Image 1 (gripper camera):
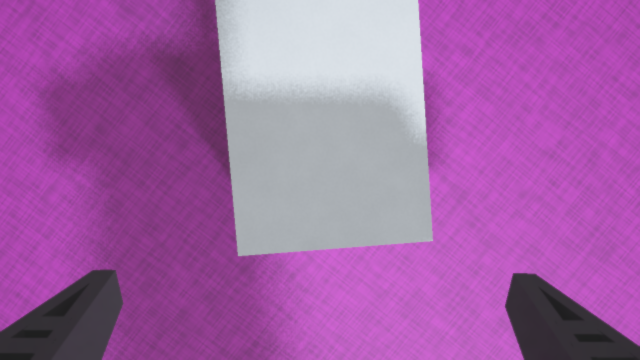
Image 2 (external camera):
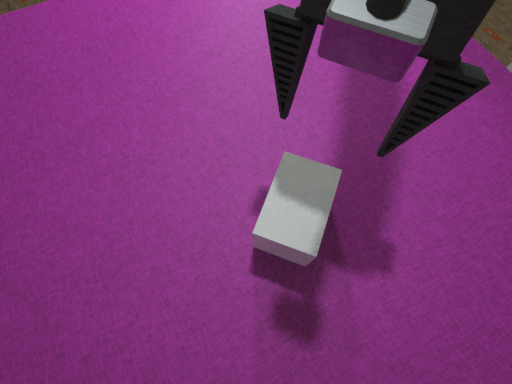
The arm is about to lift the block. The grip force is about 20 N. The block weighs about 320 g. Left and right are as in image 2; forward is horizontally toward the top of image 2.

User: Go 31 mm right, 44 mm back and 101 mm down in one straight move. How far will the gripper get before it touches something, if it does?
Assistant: About 61 mm
